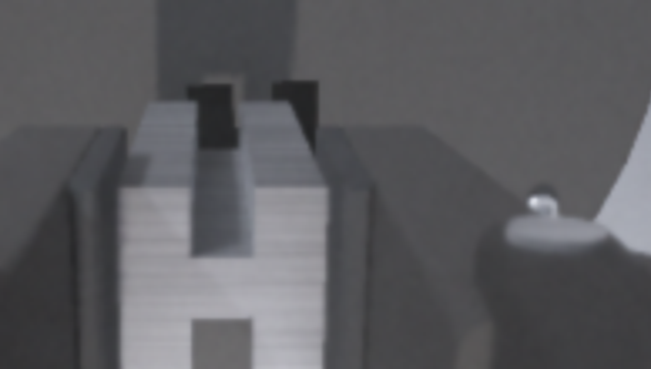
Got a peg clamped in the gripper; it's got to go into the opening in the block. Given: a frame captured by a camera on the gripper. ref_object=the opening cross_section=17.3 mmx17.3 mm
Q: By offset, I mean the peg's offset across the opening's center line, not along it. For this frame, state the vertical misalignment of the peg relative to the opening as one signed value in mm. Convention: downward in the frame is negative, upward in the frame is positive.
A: -1.1 mm
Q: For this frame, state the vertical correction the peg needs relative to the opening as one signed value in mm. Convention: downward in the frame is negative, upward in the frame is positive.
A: +1.1 mm
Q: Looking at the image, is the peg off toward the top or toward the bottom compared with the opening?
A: It's off toward the bottom of the image.
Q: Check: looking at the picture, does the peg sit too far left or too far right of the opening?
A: Too far left
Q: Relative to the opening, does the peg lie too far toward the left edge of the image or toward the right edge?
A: It lies too far toward the left edge.
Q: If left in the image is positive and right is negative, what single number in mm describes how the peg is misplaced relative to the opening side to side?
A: +4.8 mm
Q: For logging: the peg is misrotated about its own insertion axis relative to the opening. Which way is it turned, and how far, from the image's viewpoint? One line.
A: clockwise 2 degrees
